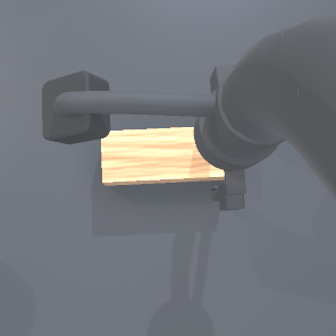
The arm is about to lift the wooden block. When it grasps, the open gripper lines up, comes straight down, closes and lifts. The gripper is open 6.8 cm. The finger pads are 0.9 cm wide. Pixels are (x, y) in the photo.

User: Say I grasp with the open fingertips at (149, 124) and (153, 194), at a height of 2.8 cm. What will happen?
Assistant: It's held firmly, and lifts cleanly.
